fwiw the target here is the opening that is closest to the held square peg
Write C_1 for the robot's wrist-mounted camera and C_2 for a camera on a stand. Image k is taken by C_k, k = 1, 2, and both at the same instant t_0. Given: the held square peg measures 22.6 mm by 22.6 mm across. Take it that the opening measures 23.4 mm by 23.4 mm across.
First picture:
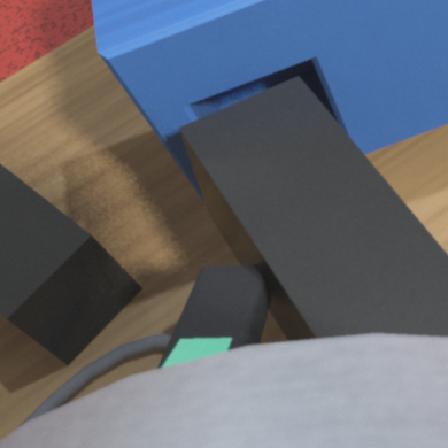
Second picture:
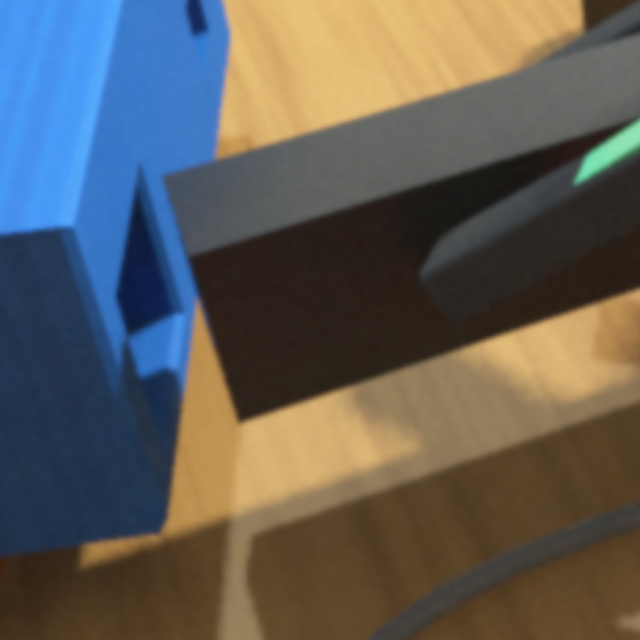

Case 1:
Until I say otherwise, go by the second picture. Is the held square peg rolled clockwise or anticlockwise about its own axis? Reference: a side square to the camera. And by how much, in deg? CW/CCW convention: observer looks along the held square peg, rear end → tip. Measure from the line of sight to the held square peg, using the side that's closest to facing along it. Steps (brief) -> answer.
Across its tip, its midline runs from (174, 214) to (222, 377)
Square to the camera, that would run from (170, 205) to (227, 389)
So it's rolled about 28° anticlockwise
Final answer: 28° anticlockwise
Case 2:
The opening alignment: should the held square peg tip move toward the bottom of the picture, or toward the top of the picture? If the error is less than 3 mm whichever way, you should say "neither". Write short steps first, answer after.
Tip at (198, 297), opening at (152, 306)
Gap along the axis ≈ 6.7 mm
Pushed straight in, it lands at (141, 305)
Its miss has a component of 2.8 px toward the top of the picture
Scale that way ≈ 8.46 px/mm
Offset = 2.8 / 8.46 = 0.3 mm
Final answer: neither
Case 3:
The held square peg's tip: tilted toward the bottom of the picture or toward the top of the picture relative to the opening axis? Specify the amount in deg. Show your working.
Tip at (198, 297)
30 mm back along its center line: (442, 220)
If it were straight, that would be at (453, 264)
The difference has a component of 45.5 px toward the top of the picture
At about 8.35 px/mm, that's 45.5 / 8.35 = 5.4 mm
Its rear end leans asin(5.4 / 30) = 10° that way, so its tip points toward the bottom of the picture
Final answer: 10° down
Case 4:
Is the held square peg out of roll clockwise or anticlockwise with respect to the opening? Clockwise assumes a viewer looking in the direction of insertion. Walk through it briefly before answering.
Across its tip, its midline runs from (174, 214) to (222, 377)
Matched to the opening, that would run from (177, 223) to (219, 367)
So it's rolled about 11° clockwise
Final answer: clockwise
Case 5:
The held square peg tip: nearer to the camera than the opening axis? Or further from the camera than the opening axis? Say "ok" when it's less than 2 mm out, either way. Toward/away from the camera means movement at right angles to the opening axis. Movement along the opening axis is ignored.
nearer
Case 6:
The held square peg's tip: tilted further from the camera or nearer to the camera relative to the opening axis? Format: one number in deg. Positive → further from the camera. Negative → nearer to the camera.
-12
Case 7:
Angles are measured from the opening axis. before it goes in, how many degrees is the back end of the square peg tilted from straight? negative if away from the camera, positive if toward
-12°
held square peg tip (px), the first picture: (252, 147)
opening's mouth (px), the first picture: (272, 127)
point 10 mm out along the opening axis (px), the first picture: (283, 166)
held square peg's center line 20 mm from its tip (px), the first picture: (303, 218)
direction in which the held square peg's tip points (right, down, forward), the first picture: [-0.51, -0.66, 0.55]
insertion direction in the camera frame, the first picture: [-0.27, -0.79, 0.56]
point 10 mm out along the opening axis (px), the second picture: (236, 295)
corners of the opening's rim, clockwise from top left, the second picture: (140, 170), (182, 313), (164, 445), (118, 297)
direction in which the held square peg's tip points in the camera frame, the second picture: [-0.92, 0.28, -0.28]
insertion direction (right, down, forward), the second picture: [-0.99, 0.12, -0.07]
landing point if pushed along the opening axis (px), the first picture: (245, 121)
